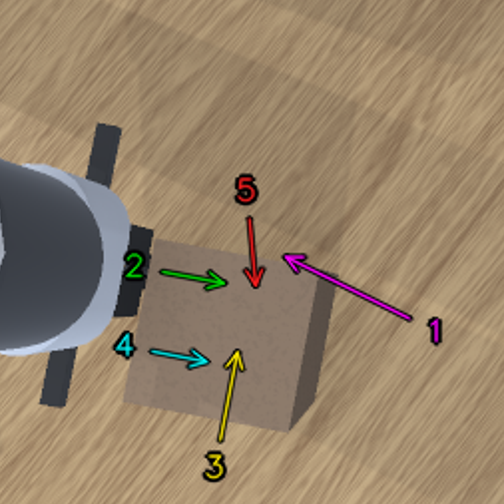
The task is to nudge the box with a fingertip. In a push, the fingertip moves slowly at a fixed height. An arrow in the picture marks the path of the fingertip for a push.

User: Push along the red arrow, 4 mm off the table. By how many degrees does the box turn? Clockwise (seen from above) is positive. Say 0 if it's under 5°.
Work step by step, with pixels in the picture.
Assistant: The push goes from (249, 218) to (255, 285).
In the picture, it goes mostly down.
The center of mass is at (244, 329). Projected to the push's height, it's at (261, 326).
The push's line passes through the center of mass.
Pushing down, through the center of mass, slides it with almost no turn.
Answer: 0
